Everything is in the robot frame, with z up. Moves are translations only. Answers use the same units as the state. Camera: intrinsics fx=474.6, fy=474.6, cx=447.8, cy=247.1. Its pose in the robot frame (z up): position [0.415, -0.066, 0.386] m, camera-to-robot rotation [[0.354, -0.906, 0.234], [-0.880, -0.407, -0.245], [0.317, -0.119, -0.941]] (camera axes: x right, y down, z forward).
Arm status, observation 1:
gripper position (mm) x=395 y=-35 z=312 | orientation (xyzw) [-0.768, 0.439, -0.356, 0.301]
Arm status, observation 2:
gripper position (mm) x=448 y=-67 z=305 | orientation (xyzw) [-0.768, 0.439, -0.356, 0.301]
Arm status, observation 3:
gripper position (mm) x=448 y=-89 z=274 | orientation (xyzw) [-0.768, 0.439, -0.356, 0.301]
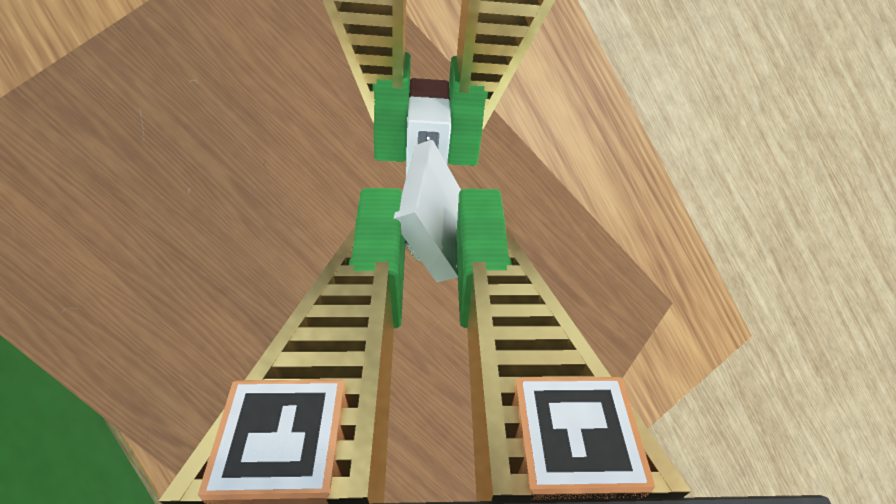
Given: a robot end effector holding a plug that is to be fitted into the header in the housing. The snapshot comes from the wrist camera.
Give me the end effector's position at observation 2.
x=448 y=-67 z=305

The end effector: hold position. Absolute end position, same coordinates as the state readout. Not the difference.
x=448 y=-89 z=274
